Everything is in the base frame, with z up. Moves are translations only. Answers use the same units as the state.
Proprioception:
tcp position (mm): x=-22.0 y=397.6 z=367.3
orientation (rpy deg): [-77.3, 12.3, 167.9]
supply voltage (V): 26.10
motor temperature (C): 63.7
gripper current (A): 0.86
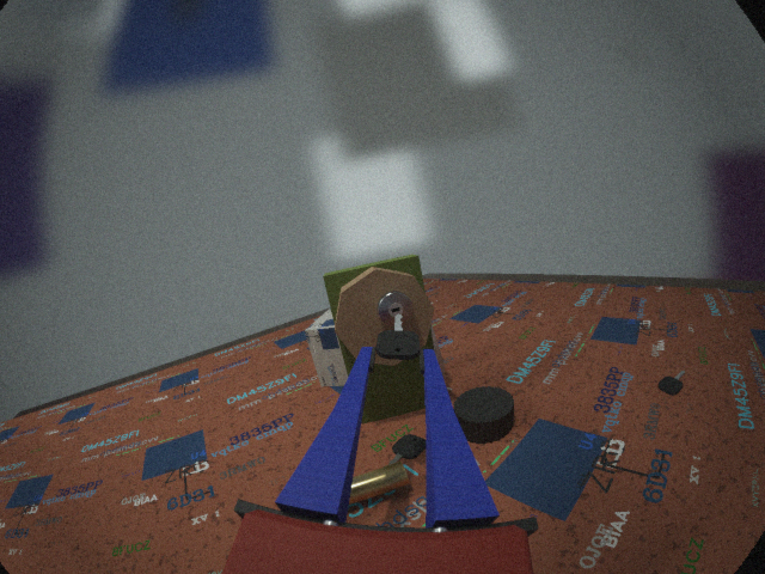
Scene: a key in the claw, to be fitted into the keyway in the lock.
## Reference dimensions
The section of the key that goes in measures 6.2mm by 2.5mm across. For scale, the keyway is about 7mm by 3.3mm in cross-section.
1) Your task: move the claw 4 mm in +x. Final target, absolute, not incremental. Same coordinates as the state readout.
x=-18.0 y=397.6 z=367.3

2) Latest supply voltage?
26.10 V
